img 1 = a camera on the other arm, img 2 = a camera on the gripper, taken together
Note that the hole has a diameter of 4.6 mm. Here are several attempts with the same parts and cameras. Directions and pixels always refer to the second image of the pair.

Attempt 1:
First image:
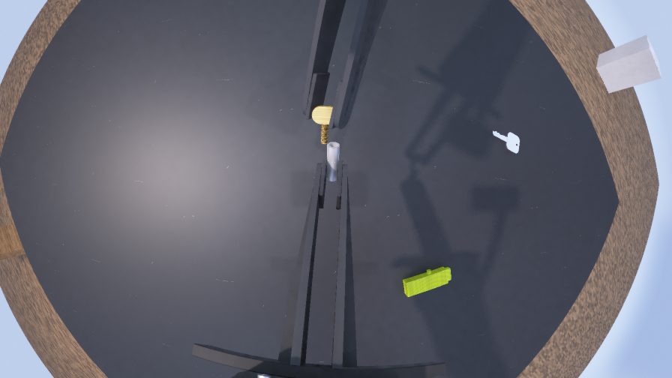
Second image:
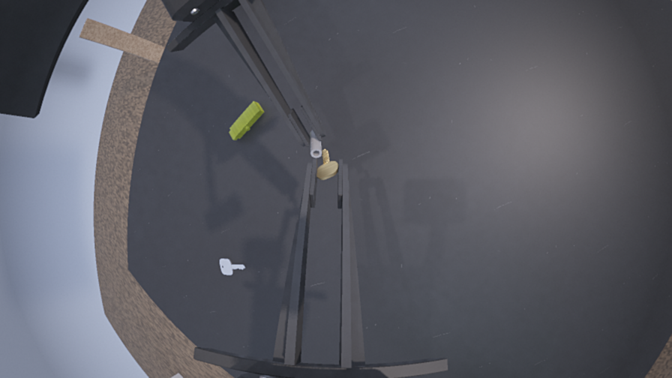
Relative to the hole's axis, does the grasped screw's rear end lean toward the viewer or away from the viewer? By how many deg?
5° away
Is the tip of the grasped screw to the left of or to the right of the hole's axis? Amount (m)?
0.005 m right
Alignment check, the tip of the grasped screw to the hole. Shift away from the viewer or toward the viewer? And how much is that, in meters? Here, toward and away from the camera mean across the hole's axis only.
0.001 m away
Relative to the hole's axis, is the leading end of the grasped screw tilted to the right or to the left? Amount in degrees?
1° left

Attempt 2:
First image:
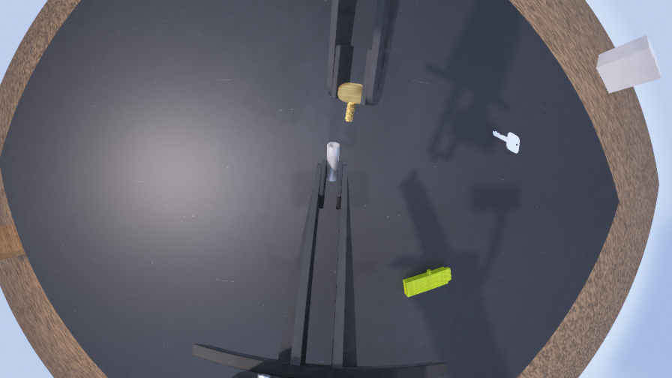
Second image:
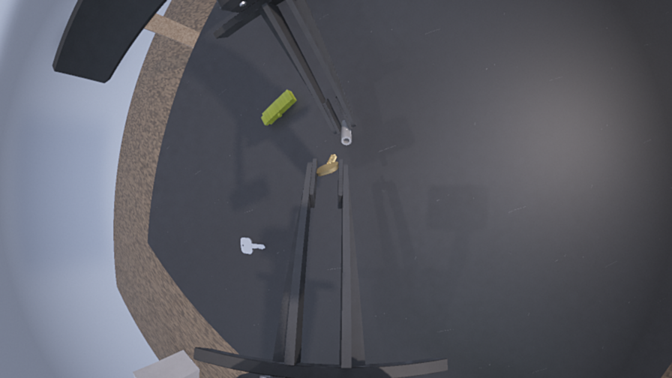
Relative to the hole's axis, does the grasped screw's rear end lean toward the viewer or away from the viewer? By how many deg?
14° toward
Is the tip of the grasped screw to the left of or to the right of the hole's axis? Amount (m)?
0.009 m left
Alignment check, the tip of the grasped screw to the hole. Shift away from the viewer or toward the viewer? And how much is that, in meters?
0.000 m
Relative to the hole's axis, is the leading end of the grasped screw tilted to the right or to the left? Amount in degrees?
11° right

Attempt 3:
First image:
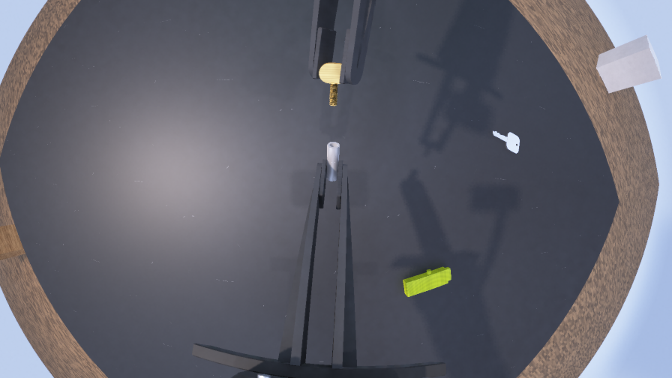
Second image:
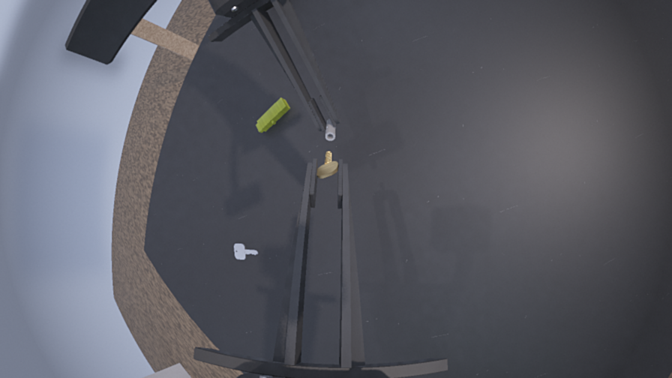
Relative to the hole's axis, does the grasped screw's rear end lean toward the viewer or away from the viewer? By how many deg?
0°
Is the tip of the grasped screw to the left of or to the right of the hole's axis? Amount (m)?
0.000 m
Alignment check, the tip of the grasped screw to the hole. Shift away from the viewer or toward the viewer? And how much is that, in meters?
0.002 m away
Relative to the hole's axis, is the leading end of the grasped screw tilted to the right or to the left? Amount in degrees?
0°

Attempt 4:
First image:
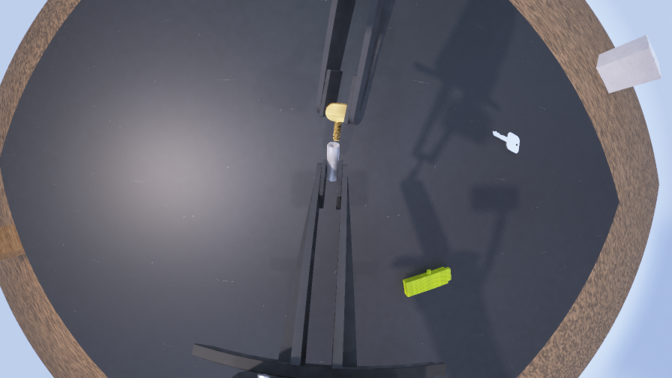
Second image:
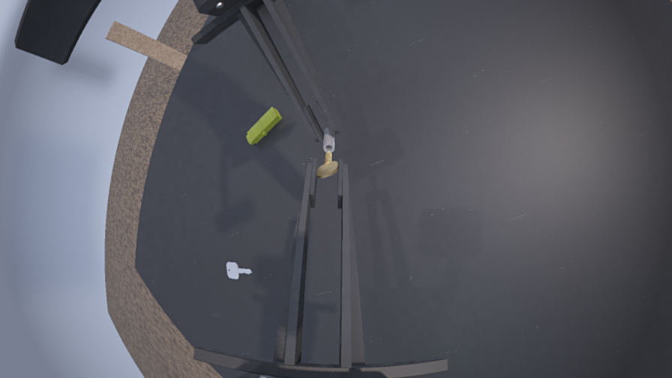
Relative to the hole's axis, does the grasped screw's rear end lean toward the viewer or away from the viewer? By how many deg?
2° away
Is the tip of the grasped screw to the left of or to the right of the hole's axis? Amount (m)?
0.000 m
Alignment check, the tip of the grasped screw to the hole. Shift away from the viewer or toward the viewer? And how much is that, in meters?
0.003 m toward
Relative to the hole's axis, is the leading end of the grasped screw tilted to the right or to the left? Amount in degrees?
2° right

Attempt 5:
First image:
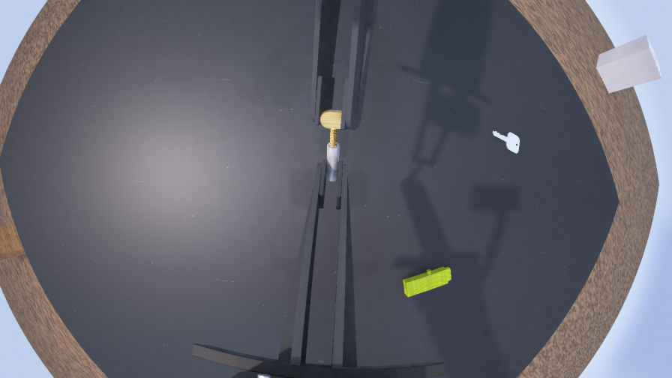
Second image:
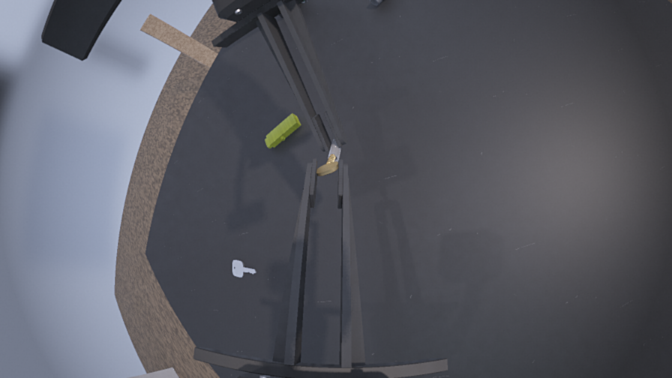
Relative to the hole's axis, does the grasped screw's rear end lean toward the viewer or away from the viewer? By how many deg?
4° toward
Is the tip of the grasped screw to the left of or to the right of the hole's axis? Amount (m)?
0.001 m left
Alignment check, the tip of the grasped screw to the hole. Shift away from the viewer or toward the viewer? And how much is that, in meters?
0.001 m away
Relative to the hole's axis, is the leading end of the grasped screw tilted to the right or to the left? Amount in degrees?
4° right

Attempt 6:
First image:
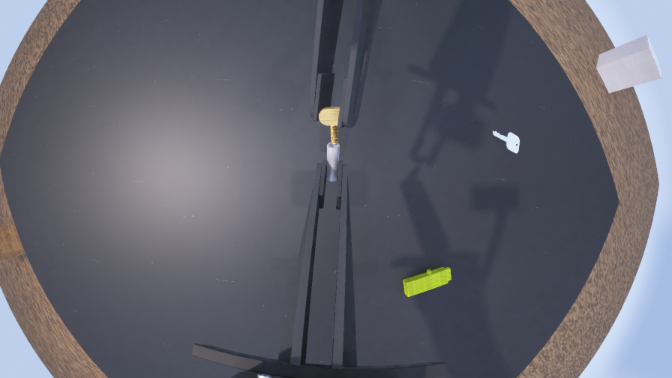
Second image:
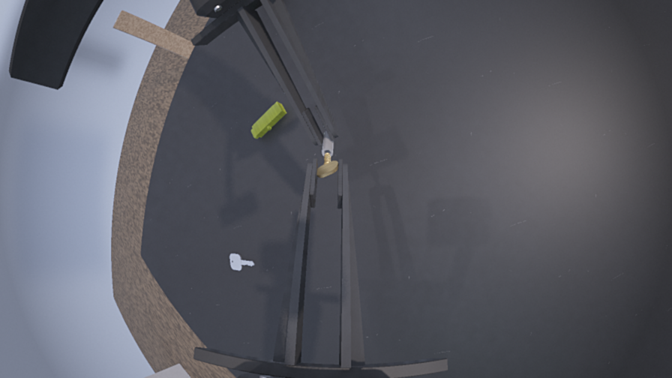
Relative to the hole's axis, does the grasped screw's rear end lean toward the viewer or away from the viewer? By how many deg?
6° toward
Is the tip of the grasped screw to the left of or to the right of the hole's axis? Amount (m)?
0.000 m
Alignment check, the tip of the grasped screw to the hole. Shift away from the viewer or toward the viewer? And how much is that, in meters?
0.001 m toward
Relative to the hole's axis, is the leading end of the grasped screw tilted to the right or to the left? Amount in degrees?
3° left
